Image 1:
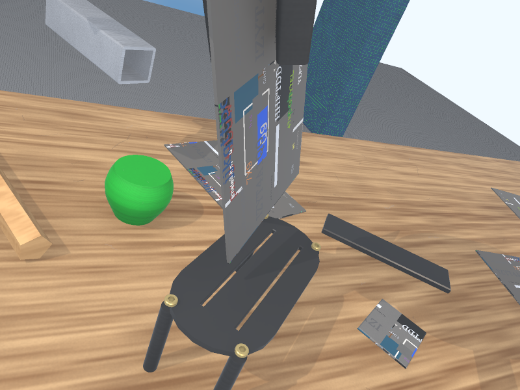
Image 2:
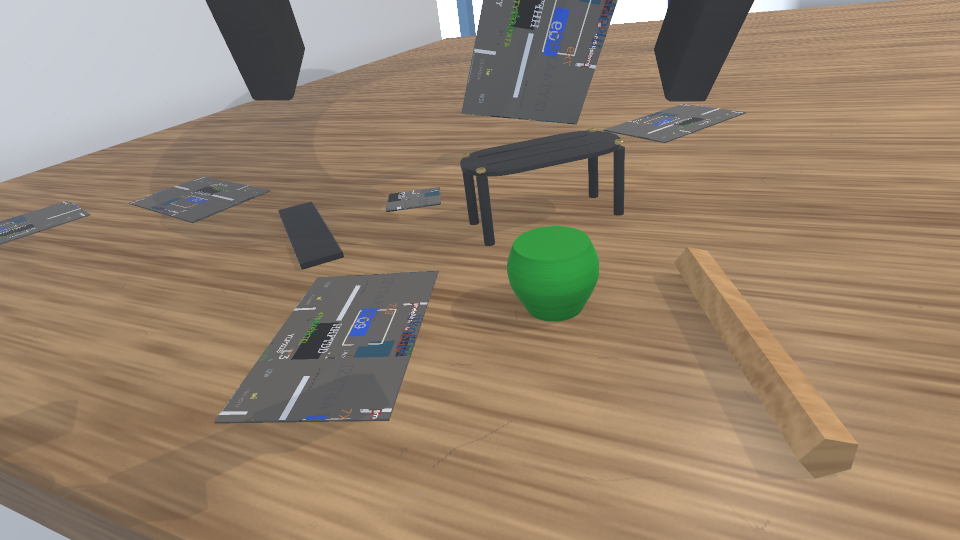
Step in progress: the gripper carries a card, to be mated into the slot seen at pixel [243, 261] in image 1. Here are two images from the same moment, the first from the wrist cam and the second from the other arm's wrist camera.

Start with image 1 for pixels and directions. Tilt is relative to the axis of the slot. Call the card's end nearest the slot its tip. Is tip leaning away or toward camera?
away
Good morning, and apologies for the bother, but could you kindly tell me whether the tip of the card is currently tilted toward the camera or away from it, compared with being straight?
Away
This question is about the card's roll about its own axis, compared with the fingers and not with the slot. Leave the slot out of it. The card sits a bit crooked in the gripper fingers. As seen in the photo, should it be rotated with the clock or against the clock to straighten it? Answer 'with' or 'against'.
against
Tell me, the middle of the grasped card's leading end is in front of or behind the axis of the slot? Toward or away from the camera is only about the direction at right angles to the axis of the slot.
Behind
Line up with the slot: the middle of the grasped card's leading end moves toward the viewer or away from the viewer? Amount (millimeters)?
Toward, 10 mm
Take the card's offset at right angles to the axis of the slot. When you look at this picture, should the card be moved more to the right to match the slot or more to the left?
left
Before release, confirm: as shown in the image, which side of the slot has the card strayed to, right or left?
Right
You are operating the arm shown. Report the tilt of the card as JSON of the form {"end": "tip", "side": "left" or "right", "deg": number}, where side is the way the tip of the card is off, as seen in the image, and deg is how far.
{"end": "tip", "side": "right", "deg": 16}
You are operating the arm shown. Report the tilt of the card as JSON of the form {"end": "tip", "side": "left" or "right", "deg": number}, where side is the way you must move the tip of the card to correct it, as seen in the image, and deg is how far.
{"end": "tip", "side": "left", "deg": 16}
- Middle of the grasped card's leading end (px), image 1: (267, 213)
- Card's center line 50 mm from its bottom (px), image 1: (269, 87)
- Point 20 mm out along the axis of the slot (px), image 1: (261, 220)
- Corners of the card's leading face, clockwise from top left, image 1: (295, 174), (297, 175), (231, 261), (229, 260)
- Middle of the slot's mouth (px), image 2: (543, 152)
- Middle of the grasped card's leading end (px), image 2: (521, 119)
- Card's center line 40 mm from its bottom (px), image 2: (547, 20)
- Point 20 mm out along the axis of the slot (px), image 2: (541, 107)
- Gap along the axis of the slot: 17 mm
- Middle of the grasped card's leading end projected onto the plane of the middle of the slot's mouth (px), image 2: (524, 157)
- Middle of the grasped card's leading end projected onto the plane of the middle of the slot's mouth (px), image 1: (252, 247)
